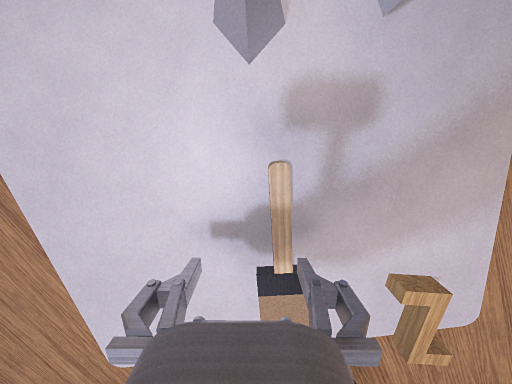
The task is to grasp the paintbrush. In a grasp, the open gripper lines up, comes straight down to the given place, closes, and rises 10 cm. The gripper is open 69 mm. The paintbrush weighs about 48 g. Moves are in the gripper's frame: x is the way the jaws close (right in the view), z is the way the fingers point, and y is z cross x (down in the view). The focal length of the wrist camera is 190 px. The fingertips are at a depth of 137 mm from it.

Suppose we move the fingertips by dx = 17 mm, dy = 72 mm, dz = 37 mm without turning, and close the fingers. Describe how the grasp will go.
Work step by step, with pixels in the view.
Open fingertips: (234, 300) and (302, 301)
Their height above the table: 14 mm
Way in: clear.
Between the pads: nothing. They close 1 mm short of it.
Answer: The fingers miss it, and close on air.
